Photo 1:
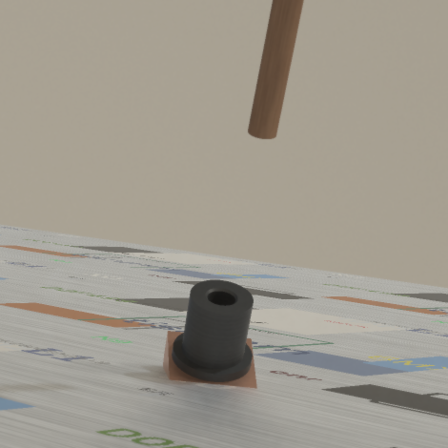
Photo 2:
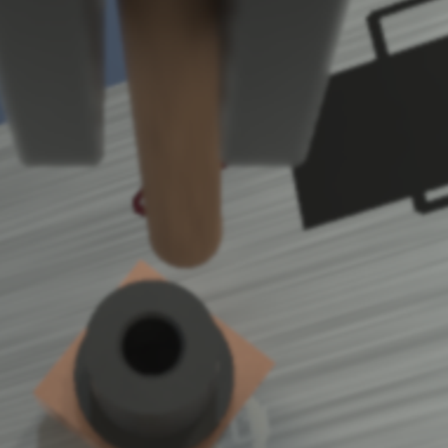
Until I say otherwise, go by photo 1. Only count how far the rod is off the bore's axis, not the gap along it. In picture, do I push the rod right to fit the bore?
No
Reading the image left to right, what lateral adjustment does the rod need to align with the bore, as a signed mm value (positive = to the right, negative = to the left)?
-2.5 mm
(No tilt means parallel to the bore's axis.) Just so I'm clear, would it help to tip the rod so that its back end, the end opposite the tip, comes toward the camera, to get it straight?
Yes
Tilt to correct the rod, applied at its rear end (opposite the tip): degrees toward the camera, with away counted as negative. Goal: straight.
3°
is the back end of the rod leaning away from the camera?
yes
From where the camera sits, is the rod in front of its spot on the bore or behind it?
in front
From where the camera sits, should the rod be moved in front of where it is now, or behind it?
behind
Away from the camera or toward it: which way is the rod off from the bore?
toward
